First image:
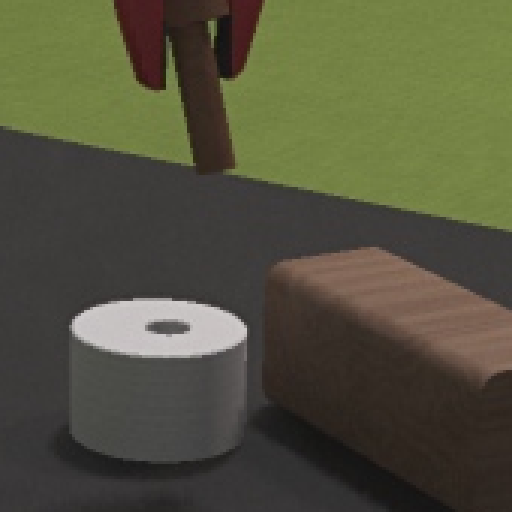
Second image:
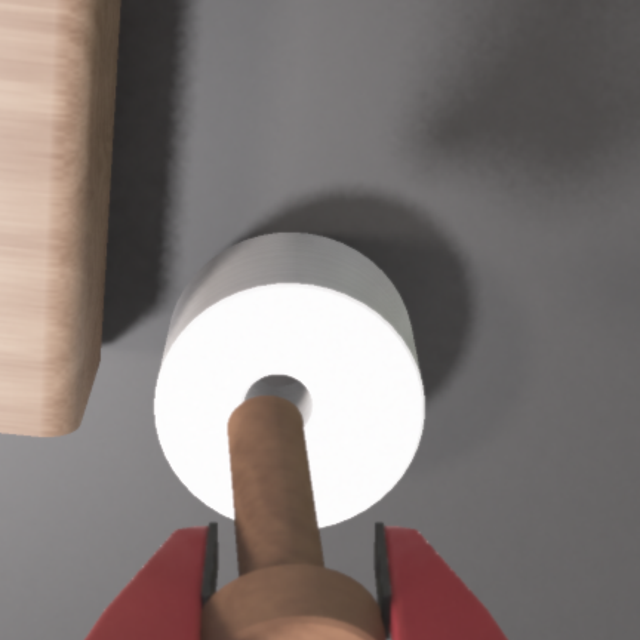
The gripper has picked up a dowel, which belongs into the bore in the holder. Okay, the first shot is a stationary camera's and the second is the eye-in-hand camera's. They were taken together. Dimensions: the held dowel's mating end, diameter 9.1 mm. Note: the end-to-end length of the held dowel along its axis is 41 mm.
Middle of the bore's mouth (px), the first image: (167, 326)
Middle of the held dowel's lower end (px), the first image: (216, 170)
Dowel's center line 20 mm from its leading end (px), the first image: (198, 80)
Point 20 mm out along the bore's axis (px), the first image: (168, 242)
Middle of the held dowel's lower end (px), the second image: (265, 426)
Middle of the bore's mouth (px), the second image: (278, 407)
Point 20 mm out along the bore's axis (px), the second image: (276, 467)
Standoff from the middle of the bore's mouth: 0.040 m
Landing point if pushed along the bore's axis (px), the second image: (270, 307)
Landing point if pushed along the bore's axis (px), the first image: (212, 345)
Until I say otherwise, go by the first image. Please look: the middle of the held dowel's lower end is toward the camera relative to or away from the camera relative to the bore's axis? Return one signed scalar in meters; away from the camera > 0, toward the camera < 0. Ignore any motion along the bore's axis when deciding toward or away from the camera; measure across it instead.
-0.012
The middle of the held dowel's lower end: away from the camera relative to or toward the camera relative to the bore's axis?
Toward
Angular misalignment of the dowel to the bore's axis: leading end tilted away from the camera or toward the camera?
Toward
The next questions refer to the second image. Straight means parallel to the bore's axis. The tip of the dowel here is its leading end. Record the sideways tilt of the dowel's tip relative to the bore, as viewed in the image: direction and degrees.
Left, 6°
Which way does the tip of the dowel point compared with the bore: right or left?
Left
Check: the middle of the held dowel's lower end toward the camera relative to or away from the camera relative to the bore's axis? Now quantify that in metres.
Toward, 0.015 m
